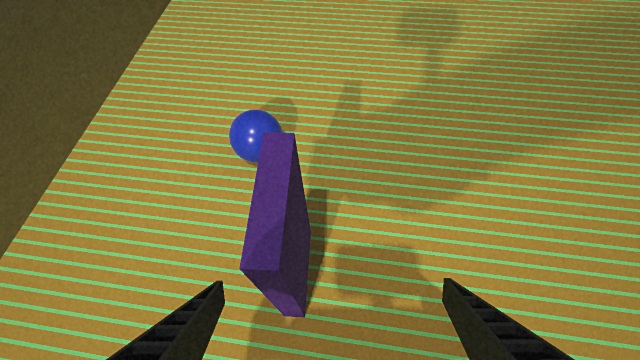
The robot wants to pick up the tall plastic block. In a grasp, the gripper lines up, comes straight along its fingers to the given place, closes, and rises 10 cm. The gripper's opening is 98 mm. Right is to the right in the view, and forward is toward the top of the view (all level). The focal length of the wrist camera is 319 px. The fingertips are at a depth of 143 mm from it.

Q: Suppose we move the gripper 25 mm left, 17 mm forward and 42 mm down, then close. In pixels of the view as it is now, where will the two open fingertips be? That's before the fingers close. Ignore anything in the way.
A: [207, 276] and [372, 274]

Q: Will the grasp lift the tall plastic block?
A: Yes.

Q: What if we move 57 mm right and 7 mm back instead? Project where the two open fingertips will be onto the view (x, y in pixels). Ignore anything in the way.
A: [351, 307] and [581, 305]
